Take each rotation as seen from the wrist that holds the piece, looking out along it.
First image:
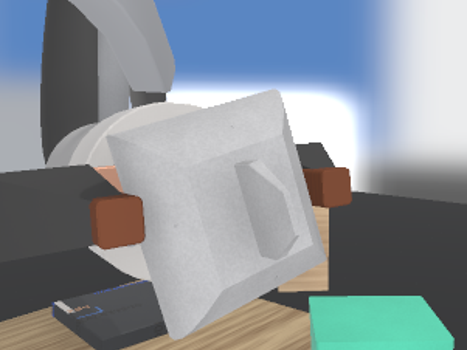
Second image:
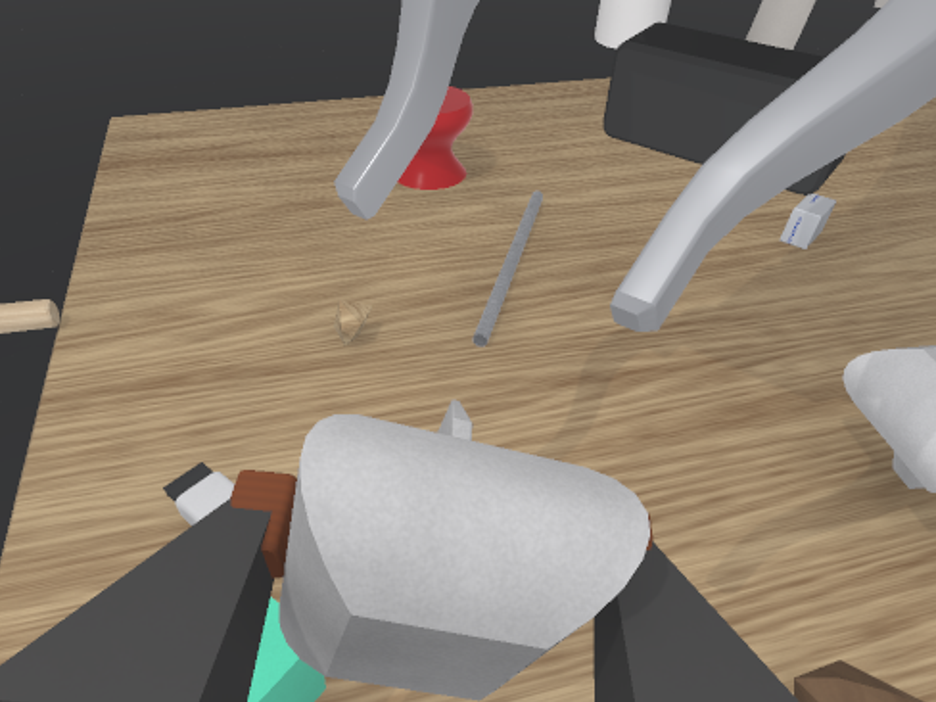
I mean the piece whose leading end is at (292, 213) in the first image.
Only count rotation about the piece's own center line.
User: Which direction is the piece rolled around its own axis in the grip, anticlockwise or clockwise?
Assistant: Clockwise
